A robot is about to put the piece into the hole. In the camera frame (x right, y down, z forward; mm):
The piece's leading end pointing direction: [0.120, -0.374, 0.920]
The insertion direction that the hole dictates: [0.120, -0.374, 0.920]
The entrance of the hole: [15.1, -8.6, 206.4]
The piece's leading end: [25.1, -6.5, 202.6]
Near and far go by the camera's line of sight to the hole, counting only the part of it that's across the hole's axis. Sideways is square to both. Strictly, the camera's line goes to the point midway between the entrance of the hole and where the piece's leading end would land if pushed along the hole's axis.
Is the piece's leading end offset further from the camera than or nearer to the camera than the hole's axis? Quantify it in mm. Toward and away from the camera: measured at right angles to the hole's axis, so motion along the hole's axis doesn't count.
0.0 mm
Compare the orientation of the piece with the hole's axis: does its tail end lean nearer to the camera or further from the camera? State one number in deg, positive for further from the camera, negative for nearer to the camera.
0
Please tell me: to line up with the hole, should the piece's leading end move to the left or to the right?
Left
